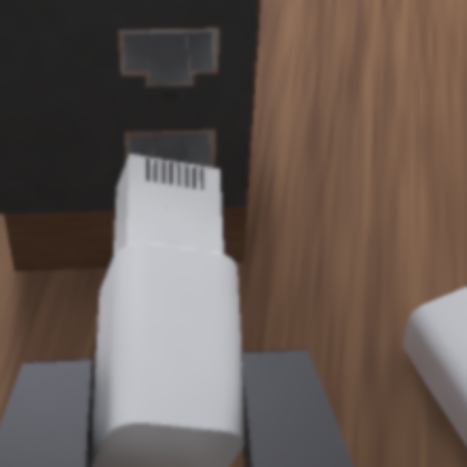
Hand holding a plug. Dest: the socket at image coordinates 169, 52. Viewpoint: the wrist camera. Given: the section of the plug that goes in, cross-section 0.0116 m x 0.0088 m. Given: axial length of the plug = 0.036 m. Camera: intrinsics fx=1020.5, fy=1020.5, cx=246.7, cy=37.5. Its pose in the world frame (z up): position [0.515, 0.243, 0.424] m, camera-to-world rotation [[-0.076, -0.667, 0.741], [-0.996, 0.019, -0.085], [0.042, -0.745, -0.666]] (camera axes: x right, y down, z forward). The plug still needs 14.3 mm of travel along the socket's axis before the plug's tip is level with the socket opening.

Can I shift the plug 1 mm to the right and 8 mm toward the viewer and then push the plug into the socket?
Not yet. Turn the plug 16° anticlockwise, as seen from its tail end. Then make that move, and slide it straight in.
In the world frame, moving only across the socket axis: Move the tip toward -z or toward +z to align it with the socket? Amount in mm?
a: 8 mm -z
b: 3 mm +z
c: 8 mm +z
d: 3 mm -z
c
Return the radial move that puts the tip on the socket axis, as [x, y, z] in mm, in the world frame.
[0.0, -0.5, 8.5]
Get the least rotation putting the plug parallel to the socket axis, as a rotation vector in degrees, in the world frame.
[0, 1, 1]
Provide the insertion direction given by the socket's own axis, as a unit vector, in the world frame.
[1.00, 0.00, 0.00]
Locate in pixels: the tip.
(168, 176)
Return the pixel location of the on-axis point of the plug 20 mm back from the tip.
(167, 315)
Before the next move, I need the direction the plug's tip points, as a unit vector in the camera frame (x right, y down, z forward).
[-0.05, -0.68, 0.73]
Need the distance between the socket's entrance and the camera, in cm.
13.5 cm
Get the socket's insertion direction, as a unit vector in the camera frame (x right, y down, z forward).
[-0.08, -0.67, 0.74]
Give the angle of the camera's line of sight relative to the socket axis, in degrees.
43
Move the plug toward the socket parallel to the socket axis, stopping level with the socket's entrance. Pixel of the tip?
(166, 97)
